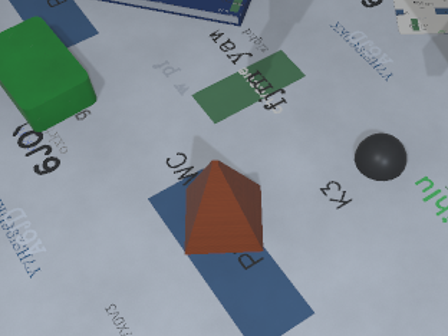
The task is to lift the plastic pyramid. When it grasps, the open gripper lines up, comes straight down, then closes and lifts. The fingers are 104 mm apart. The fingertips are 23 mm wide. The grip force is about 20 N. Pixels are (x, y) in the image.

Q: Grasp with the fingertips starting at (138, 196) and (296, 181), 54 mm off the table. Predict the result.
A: It's held firmly, and lifts cleanly.
